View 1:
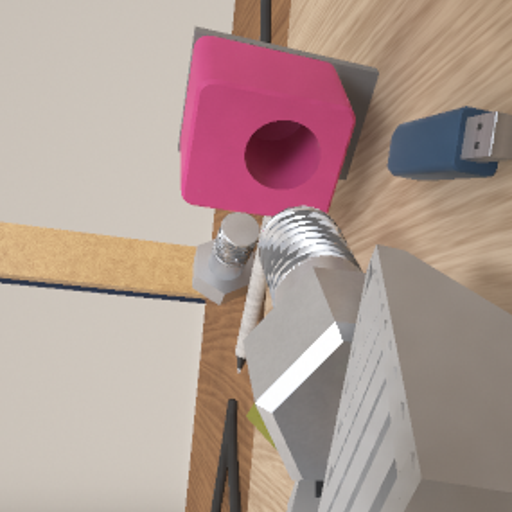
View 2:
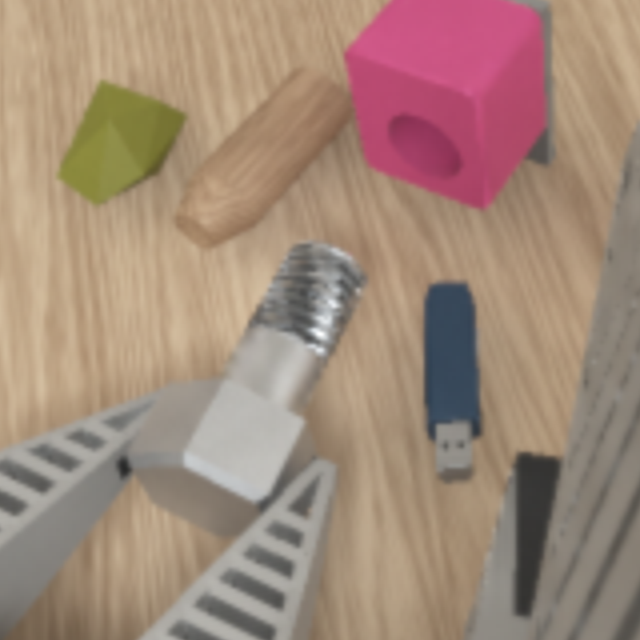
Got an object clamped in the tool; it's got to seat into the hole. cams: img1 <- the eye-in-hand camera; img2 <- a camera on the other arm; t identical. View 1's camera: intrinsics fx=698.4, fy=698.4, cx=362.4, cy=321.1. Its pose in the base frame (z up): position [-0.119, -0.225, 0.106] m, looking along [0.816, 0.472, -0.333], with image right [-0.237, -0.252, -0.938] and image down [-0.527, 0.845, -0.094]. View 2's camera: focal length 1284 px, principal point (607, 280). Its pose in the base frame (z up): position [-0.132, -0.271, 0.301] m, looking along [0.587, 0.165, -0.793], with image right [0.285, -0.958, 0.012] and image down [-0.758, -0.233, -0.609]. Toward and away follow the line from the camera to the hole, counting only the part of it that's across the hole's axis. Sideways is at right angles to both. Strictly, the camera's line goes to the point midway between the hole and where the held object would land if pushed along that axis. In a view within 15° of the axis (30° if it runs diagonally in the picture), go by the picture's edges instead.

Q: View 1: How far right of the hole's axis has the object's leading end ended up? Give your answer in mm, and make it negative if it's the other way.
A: -0.8

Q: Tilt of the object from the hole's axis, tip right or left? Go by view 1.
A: left

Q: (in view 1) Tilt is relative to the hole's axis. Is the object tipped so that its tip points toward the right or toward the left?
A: Its tip points toward the left.

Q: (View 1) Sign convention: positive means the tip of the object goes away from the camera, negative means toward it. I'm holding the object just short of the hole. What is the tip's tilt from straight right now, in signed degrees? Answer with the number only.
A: 8
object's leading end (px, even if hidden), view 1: (299, 243)
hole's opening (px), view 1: (283, 156)
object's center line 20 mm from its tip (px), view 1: (316, 285)
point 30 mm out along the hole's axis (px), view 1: (296, 214)
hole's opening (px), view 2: (424, 147)
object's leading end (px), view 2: (329, 266)
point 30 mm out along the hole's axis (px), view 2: (359, 230)
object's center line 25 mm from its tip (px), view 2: (283, 353)
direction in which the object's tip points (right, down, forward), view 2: [0.28, -0.76, 0.58]
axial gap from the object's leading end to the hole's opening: 42.9 mm
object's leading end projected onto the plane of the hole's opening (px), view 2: (424, 145)
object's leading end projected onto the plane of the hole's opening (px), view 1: (279, 155)
